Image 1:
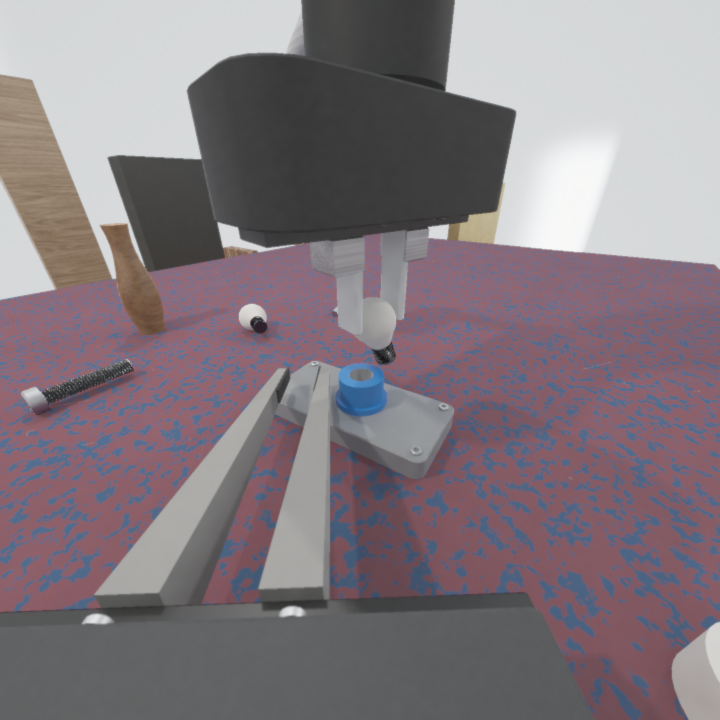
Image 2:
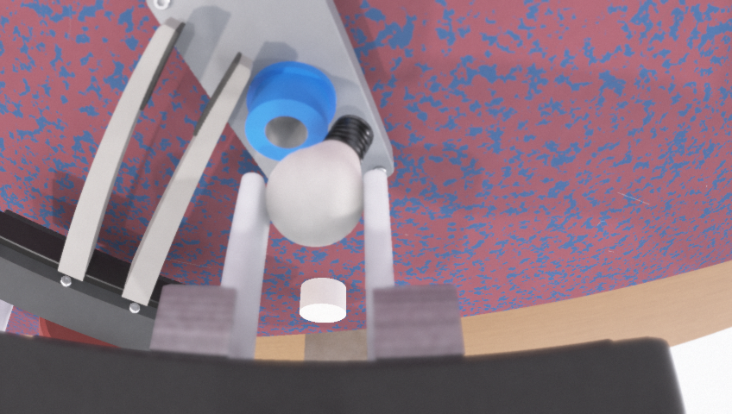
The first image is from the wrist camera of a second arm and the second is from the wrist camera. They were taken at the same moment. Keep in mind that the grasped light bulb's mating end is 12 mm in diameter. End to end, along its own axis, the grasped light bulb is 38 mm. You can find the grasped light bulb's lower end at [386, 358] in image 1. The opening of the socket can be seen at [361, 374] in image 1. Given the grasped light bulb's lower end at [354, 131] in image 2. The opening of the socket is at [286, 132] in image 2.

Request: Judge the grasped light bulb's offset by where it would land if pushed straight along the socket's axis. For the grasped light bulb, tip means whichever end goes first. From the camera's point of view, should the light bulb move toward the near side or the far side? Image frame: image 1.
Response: Toward the near side.
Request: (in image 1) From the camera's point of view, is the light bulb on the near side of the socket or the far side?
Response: The far side.
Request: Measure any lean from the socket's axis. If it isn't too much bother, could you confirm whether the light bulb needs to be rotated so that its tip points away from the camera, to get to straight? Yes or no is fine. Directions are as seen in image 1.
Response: No
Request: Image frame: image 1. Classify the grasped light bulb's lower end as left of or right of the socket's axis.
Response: right
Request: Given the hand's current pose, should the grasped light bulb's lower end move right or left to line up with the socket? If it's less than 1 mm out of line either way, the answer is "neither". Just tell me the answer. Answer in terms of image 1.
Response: left
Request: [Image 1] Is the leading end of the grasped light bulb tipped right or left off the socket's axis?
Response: right
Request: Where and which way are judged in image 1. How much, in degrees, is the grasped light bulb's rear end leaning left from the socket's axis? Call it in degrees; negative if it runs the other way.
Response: 17
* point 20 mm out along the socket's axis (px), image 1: [360, 340]
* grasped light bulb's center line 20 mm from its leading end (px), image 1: [376, 330]
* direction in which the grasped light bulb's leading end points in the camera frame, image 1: [0.31, 0.71, 0.63]
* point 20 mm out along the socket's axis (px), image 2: [277, 184]
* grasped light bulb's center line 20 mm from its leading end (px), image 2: [325, 179]
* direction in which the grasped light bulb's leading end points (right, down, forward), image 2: [0.34, -0.71, 0.61]
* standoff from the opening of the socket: 2.1 mm
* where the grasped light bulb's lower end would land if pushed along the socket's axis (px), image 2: [354, 126]
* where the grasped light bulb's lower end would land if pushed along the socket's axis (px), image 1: [385, 361]
